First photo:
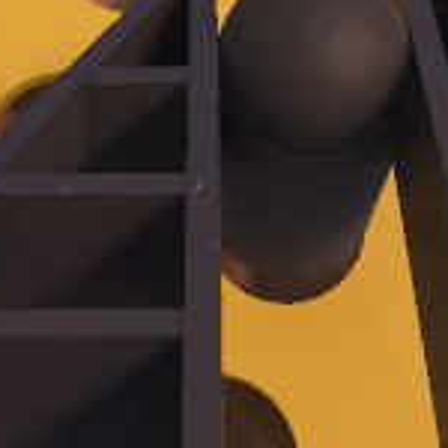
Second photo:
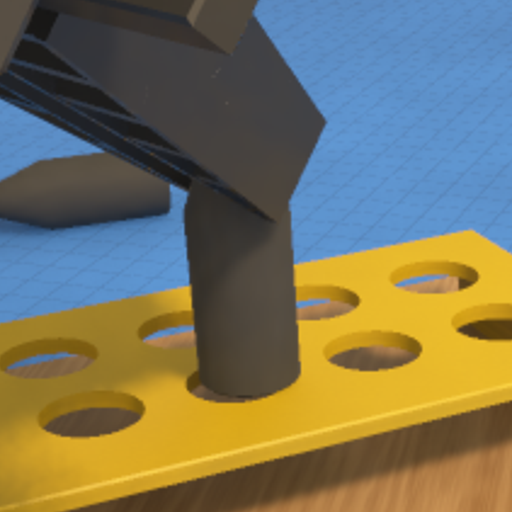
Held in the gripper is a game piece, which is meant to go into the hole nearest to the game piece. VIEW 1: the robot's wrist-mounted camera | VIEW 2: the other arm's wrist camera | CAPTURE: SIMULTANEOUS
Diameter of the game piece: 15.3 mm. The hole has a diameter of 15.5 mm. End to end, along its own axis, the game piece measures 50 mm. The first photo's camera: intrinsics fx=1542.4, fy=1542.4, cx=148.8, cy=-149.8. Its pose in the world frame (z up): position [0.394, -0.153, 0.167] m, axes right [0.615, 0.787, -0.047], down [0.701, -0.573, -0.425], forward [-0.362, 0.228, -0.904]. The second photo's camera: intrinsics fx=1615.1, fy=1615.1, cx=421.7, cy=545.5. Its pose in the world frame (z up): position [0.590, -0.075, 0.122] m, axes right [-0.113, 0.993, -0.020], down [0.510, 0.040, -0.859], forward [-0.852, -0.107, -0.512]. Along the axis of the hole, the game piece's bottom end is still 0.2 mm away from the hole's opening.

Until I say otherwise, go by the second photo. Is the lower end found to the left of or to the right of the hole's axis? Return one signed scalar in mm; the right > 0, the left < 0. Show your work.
Lower end at (250, 377), hole at (237, 380)
Gap along the axis ≈ 0.2 mm
Pushed straight in, it lands at (250, 378)
Its miss has a component of 13.5 px to the right
Scale that way ≈ 6.67 px/mm
Offset = 13.5 / 6.67 = 2.0 mm
Final answer: +2.0
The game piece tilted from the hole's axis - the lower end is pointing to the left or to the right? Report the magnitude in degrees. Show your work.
Lower end at (250, 377)
20 mm back along its center line: (240, 250)
If it were straight, that would be at (240, 250)
The difference has a component of 0.0 px to the right
At about 6.95 px/mm, that's 0.0 / 6.95 = 0.0 mm
Its top leans asin(0.0 / 20) = 0° that way
Final answer: 0°
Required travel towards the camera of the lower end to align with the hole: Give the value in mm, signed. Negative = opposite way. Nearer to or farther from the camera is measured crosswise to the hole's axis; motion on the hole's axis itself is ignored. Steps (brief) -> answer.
Lower end at (250, 377), hole at (237, 380)
Gap along the axis ≈ 0.2 mm
Pushed straight in, it lands at (250, 378)
Its miss has a component of 1.7 px further from the camera
Scale that way ≈ 2.78 px/mm
Offset = 1.7 / 2.78 = 0.6 mm
Final answer: +0.6
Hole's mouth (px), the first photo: (283, 220)
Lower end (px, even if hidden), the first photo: (291, 198)
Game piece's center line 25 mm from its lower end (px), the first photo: (302, 130)
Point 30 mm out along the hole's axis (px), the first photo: (296, 139)
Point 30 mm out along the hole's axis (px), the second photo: (220, 186)
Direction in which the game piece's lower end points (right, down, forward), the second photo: [0.02, 0.86, 0.51]
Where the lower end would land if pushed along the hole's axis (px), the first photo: (290, 199)
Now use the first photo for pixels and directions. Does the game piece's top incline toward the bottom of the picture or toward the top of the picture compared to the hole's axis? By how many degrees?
0°
